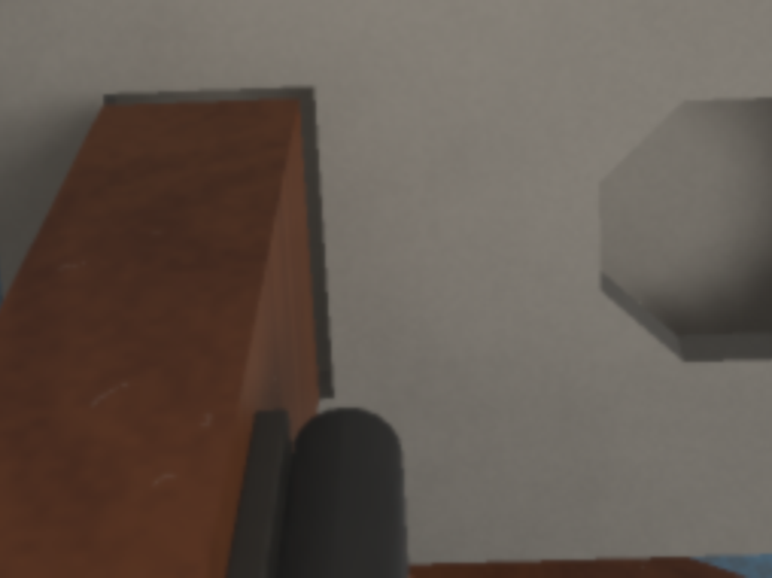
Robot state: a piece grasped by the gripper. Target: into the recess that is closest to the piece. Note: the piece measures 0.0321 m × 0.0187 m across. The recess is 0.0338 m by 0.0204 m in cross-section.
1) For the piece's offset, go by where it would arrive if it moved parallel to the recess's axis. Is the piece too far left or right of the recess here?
left
